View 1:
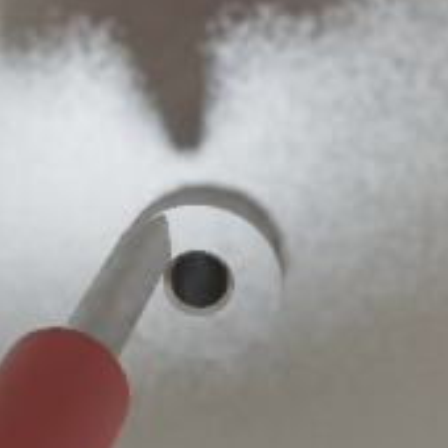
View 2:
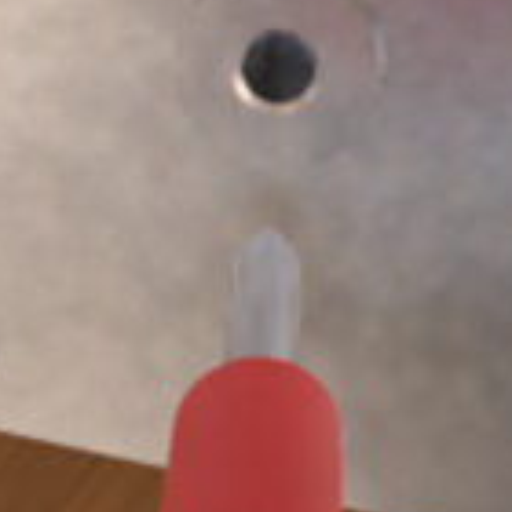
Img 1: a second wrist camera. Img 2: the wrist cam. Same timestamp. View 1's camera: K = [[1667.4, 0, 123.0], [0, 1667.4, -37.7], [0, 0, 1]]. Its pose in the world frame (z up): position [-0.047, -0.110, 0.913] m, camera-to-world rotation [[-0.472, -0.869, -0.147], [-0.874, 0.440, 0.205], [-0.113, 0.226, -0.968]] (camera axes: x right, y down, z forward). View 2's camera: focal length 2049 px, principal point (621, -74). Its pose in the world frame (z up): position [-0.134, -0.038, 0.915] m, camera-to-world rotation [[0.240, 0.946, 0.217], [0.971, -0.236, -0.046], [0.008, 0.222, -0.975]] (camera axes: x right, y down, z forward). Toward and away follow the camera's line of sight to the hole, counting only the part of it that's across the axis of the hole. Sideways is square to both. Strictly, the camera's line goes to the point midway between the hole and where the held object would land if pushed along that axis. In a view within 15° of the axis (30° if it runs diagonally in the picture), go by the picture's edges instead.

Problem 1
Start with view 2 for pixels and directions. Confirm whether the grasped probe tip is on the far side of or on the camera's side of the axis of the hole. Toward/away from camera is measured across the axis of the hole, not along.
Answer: Far side
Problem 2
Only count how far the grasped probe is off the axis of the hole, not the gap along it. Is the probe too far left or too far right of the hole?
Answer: right
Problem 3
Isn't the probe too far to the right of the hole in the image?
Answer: Yes
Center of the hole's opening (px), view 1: (198, 283)
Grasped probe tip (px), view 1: (163, 217)
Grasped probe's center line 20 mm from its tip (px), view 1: (103, 320)
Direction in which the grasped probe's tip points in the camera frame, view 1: [0.25, -0.24, 0.94]
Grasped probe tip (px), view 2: (268, 230)
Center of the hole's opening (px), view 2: (276, 71)
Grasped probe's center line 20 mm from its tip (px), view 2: (261, 352)
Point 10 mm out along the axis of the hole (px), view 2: (253, 114)
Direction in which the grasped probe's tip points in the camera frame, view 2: [-0.14, -0.23, 0.96]
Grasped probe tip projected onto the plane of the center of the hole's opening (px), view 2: (284, 195)
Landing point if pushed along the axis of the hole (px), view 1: (170, 187)
